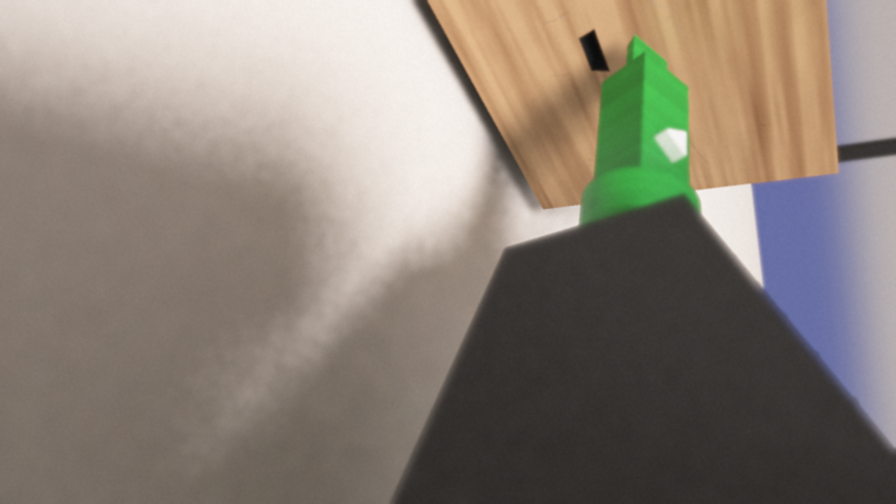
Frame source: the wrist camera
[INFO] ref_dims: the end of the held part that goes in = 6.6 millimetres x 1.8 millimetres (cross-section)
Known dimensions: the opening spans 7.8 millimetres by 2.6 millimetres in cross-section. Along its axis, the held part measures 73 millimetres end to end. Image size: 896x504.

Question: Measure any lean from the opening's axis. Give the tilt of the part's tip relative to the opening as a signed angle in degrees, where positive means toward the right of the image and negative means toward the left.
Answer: -3°

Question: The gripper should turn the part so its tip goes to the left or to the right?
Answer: So the tip goes to the right.

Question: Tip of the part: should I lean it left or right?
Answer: Right.

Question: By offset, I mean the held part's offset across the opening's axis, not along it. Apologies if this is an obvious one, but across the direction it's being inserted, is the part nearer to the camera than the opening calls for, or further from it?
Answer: nearer

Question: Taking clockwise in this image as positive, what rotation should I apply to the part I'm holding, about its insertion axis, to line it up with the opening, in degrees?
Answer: +27°

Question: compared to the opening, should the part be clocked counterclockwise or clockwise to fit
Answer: clockwise

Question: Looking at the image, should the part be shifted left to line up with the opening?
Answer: Yes
